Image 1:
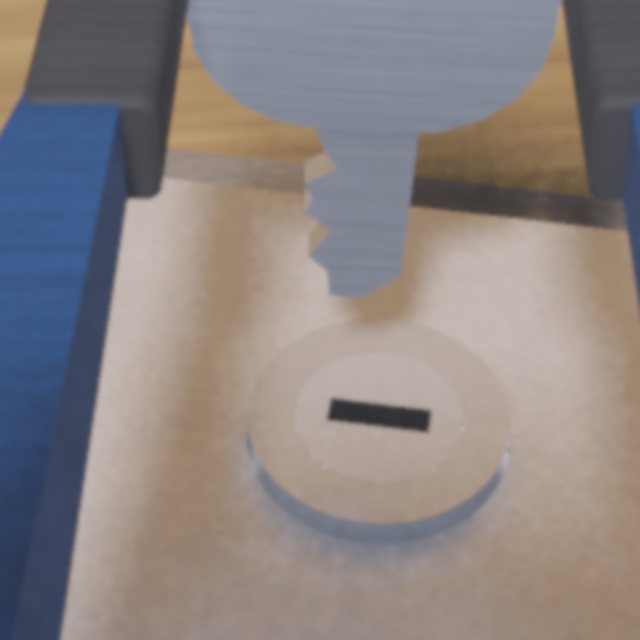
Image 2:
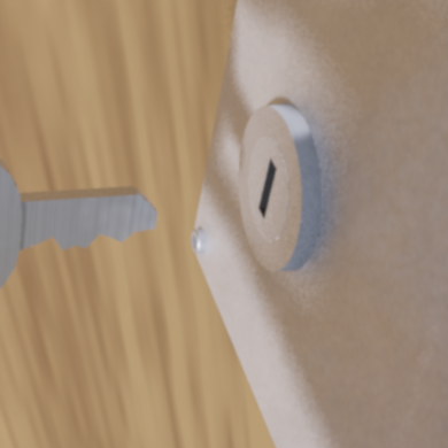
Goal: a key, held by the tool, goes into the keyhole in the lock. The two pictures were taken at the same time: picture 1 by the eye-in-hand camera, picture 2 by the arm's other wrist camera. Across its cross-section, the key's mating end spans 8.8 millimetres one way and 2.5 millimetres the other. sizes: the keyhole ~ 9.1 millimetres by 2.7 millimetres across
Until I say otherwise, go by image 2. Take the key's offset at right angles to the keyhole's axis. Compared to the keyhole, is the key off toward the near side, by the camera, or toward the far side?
Toward the far side, 1.9 mm.
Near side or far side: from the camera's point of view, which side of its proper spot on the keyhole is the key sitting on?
Far side
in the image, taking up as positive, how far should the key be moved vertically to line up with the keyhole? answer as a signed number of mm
+2.8 mm
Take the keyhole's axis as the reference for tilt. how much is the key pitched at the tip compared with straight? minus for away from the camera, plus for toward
-4°
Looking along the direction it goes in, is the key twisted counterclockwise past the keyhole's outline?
Yes.
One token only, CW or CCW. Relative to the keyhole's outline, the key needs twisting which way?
CW
